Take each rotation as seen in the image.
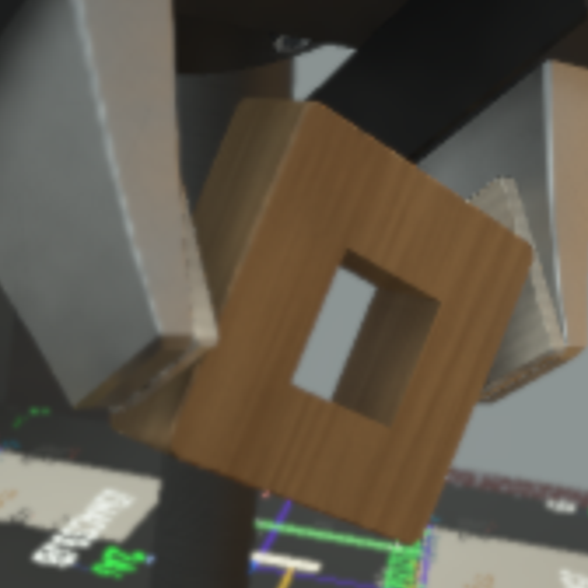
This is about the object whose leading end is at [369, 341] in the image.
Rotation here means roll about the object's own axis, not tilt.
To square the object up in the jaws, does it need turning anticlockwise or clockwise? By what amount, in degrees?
Anticlockwise, 20°
